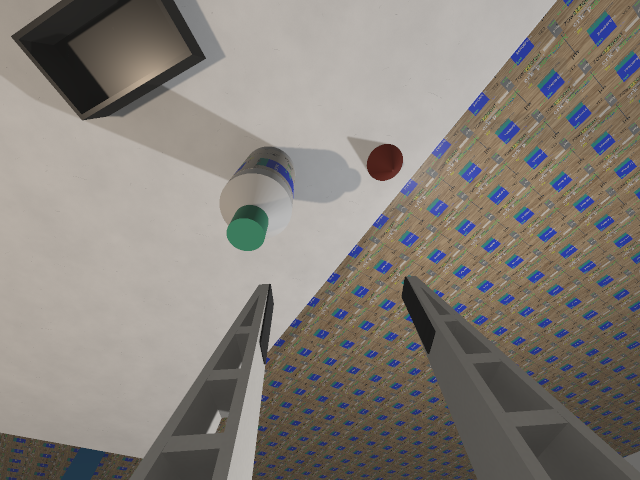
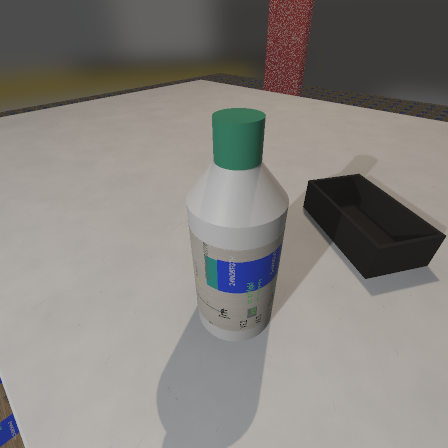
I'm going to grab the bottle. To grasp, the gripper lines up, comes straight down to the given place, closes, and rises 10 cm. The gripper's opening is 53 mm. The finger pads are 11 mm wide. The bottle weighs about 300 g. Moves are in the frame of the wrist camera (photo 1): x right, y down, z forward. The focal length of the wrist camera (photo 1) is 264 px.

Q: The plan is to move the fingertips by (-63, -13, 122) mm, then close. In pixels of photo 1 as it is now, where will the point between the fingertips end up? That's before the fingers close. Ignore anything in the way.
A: (255, 248)

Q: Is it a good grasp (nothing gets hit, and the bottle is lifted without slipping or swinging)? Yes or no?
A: No
